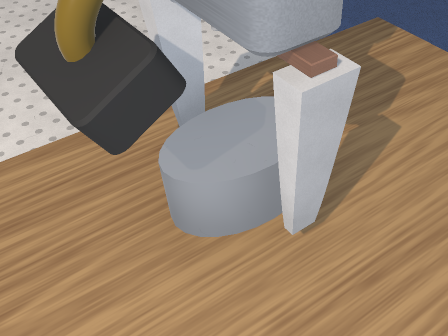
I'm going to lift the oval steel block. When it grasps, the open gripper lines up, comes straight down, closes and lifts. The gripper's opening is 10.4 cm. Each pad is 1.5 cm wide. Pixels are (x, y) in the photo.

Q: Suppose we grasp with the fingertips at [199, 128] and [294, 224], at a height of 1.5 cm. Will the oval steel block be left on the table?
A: No.
